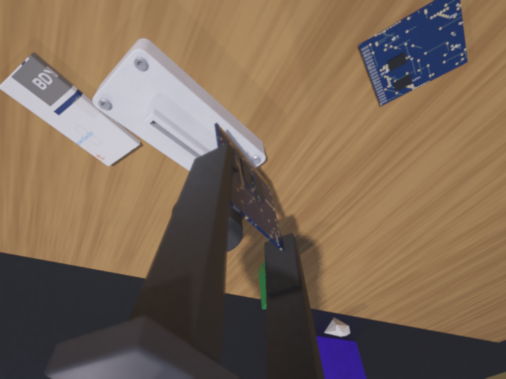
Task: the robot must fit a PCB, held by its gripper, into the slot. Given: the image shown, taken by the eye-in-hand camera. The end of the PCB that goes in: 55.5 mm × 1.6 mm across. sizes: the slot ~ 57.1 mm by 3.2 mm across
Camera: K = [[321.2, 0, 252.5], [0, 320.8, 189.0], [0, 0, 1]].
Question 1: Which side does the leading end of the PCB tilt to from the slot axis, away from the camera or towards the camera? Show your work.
If it were straight, the PCB would be seen about 39° from end-on
It's seen about 45° from end-on
Its rear end leans 45 - 39 = 6° away from the camera, so its leading end points towards the camera
Answer: towards
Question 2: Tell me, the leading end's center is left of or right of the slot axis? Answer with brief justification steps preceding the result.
Leading end at (244, 156), slot at (194, 153)
Gap along the axis ≈ 9.4 mm
Pushed straight in, it lands at (243, 145)
Its miss has a component of 49.1 px right
Scale that way ≈ 1.81 px/mm
Offset = 49.1 / 1.81 = 27.1 mm
Answer: right
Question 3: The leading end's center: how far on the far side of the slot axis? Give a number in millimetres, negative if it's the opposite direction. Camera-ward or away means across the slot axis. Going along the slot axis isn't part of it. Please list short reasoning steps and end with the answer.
Leading end at (244, 156), slot at (194, 153)
Gap along the axis ≈ 9.4 mm
Pushed straight in, it lands at (243, 145)
Its miss has a component of 8.1 px towards the camera
Scale that way ≈ 1.43 px/mm
Offset = 8.1 / 1.43 = 5.7 mm
Answer: -5.7
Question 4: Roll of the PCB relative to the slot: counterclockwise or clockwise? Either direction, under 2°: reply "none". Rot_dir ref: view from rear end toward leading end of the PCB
clockwise
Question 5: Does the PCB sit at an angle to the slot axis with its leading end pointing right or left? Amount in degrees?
5° left
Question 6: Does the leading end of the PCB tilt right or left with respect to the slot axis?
left
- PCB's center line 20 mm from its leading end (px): (250, 185)
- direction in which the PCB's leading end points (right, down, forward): [-0.16, -0.76, 0.63]
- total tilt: 7°
